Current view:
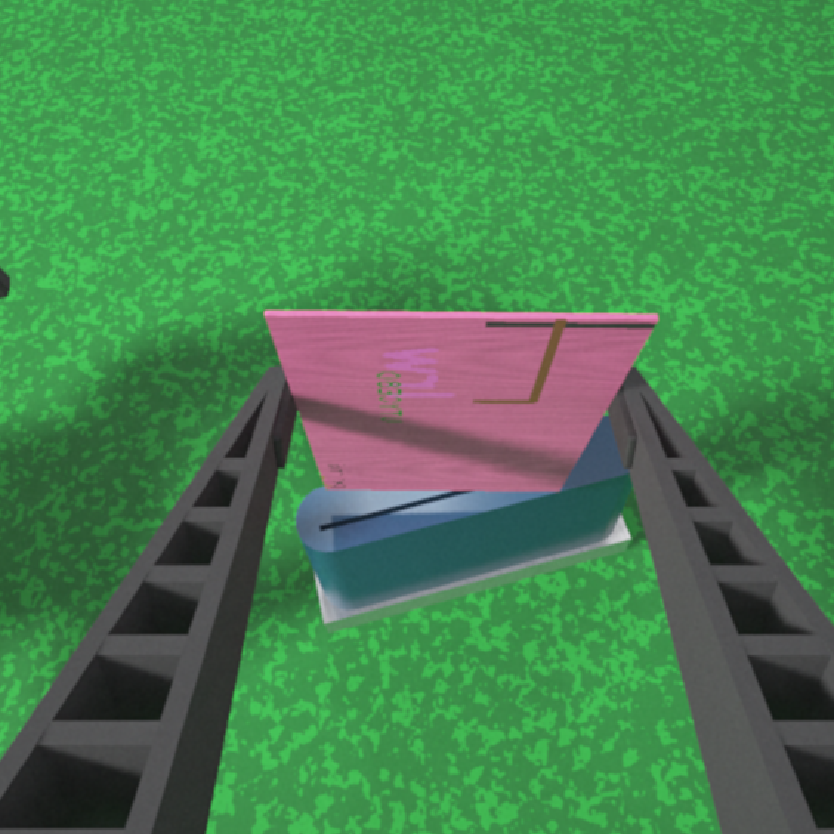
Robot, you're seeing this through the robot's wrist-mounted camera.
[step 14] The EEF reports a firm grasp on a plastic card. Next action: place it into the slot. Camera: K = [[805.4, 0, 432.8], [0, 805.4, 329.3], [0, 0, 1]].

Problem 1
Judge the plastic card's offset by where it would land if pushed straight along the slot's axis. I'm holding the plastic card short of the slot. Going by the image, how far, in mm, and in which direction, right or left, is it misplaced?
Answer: 2.8 mm, right

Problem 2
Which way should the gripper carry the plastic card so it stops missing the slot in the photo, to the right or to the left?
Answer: It should carry it to the left.

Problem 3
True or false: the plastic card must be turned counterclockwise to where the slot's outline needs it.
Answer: True

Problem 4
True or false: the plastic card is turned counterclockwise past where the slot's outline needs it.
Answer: False

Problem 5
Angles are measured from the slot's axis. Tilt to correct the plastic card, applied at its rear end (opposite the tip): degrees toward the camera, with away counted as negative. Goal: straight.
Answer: -8.0°

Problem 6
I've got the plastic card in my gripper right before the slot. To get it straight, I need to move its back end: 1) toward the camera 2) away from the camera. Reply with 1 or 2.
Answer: 2

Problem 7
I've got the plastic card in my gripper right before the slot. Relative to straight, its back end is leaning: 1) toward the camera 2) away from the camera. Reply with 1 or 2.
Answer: 1

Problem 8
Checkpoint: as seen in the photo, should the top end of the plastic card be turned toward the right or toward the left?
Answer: left

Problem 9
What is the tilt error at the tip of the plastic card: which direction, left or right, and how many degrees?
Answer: Left, 2.1°
